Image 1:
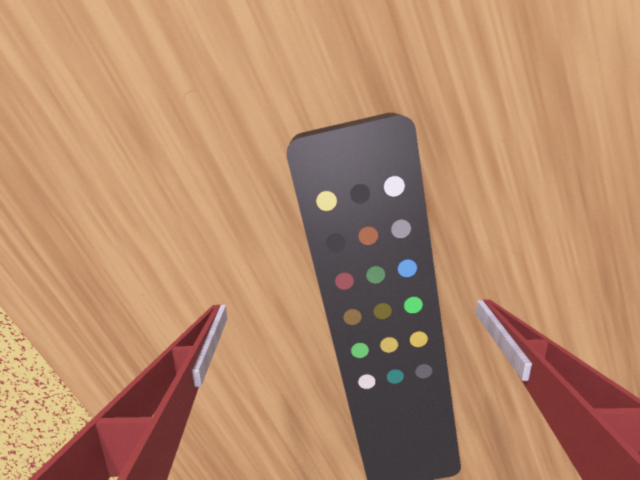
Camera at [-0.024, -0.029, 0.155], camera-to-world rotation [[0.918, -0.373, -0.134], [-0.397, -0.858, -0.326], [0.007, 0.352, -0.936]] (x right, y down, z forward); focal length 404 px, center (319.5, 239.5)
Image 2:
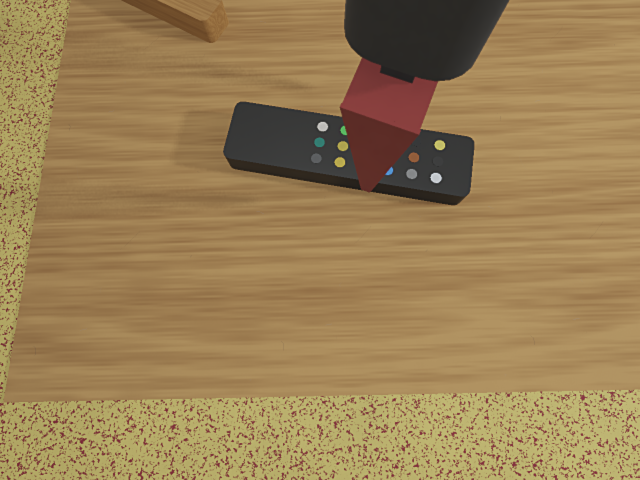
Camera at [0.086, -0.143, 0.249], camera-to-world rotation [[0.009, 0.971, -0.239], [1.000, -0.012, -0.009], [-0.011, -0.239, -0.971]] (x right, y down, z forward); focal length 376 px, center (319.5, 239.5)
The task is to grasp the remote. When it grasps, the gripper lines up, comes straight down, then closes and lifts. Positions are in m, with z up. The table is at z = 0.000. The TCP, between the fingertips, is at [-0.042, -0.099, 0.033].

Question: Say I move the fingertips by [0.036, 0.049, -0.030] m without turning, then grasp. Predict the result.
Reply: It slips out as the fingers close.

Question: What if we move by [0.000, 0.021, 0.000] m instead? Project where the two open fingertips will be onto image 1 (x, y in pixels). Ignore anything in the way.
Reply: [196, 260] and [458, 255]
